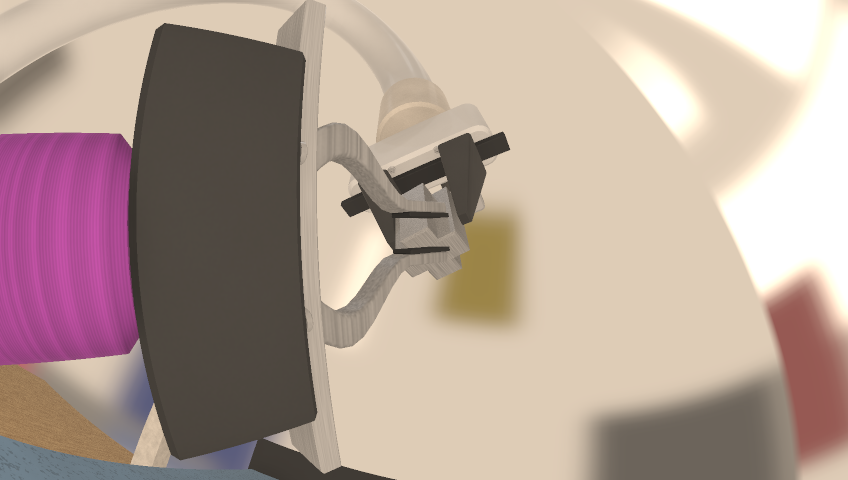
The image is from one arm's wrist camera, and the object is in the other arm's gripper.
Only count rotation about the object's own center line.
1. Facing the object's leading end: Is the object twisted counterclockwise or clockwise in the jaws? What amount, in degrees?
Counterclockwise, 7°
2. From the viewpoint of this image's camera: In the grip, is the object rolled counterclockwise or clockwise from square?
Counterclockwise
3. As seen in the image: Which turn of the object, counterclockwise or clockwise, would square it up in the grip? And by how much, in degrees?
Clockwise, 7°
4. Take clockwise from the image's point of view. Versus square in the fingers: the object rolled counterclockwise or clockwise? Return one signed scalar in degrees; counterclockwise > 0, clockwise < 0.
7
